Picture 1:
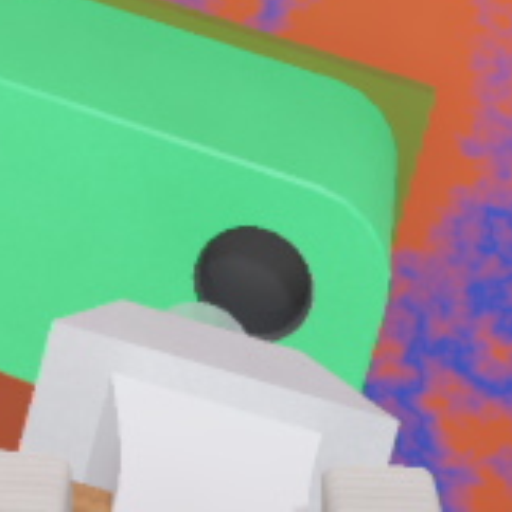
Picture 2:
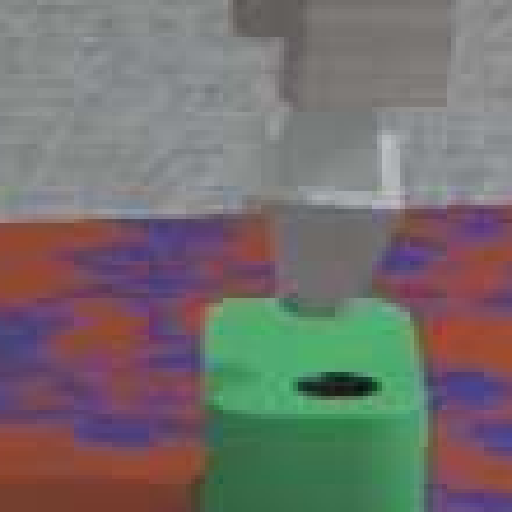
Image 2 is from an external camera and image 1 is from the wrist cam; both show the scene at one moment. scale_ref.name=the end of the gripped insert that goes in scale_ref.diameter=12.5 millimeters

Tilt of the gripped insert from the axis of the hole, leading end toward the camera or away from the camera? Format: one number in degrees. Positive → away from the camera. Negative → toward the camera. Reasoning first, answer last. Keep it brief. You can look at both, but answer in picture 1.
If it were straight, the gripped insert would be seen about 31° from end-on
It's seen about 27° from end-on
Its back end leans 31 - 27 = 4° toward the camera, so its leading end points away from the camera
So: +4
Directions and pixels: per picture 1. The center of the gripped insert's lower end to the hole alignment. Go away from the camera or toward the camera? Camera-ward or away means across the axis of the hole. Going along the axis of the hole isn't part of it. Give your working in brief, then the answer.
Picture 1: leading end at [195, 355], hole at [252, 284]
Picture 2: leading end at [315, 304], hole at [336, 385]
Let g be the gap along the axis, d the offset away from picture 1's camera, and s the offset to the right in picture 1
s ≈ -4.3 mm
In picture 1 it looks 8.7 mm out along the axis: 0.47 g + 0.88 d + 0.02 s = 8.7
In picture 2 it looks 13.1 mm out along the axis: 0.96 g - 0.02 d - 0.29 s = 13.1
Solving: g = 12.4 mm, d = 3.4 mm
So: toward
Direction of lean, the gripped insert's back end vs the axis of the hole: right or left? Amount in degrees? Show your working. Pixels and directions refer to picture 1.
Leading end at [195, 355]
20 mm back along its center line: [195, 457]
If it were straight, that would be at [165, 465]
The difference has a component of 27.2 px right
At about 10.42 px/mm, that's 27.2 / 10.42 = 2.6 mm
Its back end leans asin(2.6 / 20) = 7° that way, so its leading end points left
So: right, 7 degrees
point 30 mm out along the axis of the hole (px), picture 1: [218, 435]
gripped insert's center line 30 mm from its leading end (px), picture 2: [332, 132]
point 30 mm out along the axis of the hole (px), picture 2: [337, 206]
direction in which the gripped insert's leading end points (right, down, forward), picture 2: [-0.06, 0.93, 0.35]
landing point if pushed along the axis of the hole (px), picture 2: [315, 378]
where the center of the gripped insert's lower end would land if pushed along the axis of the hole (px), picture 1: [211, 298]
